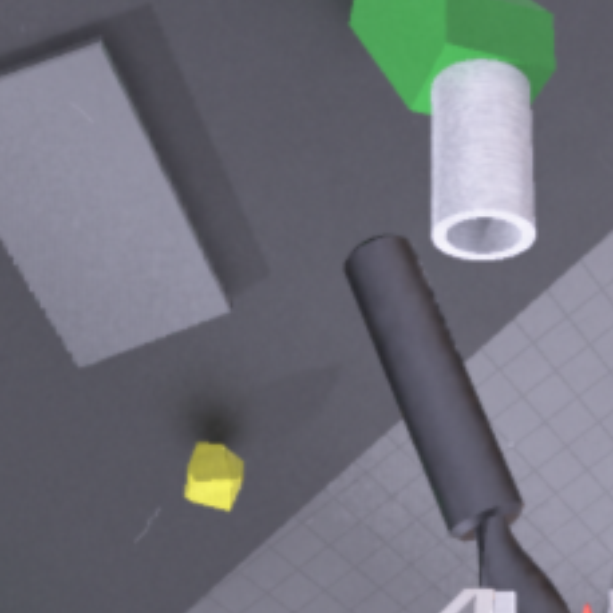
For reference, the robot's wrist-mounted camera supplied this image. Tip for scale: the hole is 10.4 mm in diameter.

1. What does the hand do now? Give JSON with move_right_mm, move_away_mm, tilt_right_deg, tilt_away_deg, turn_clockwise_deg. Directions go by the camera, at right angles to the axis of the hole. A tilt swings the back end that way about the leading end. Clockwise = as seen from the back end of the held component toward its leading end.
{"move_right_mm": 13.4, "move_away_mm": 16.1, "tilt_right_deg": -21, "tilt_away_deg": 2, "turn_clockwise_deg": 0}
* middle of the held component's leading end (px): (376, 252)
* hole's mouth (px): (483, 236)
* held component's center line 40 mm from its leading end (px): (506, 566)
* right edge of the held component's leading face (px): (404, 243)
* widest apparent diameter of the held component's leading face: 59 px
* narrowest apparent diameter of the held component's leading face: 29 px
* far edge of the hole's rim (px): (482, 254)
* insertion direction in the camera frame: [-0.03, -0.95, 0.31]
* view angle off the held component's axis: 61 degrees
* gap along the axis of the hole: 10.8 mm
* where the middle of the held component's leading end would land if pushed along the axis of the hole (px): (377, 170)
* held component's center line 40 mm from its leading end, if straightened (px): (371, 595)
